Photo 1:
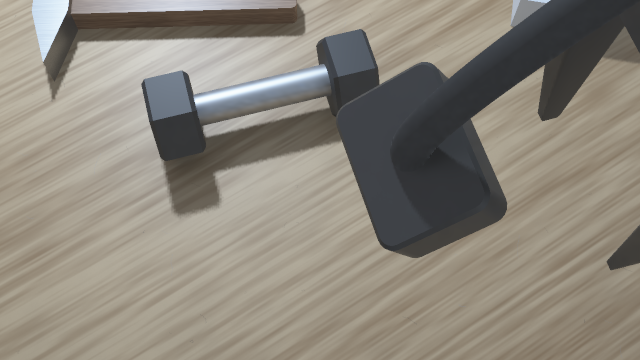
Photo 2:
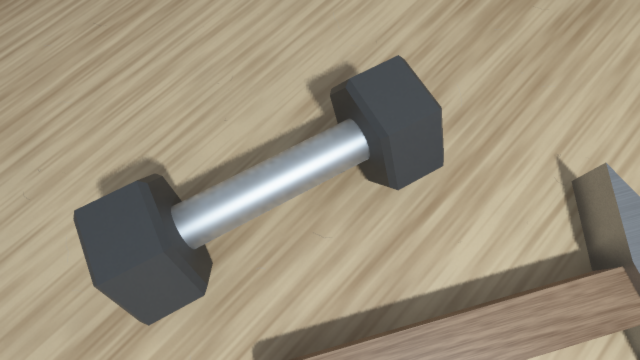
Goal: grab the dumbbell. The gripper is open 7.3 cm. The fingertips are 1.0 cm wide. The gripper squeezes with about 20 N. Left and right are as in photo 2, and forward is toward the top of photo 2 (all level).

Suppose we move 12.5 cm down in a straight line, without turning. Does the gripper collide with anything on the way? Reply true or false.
false
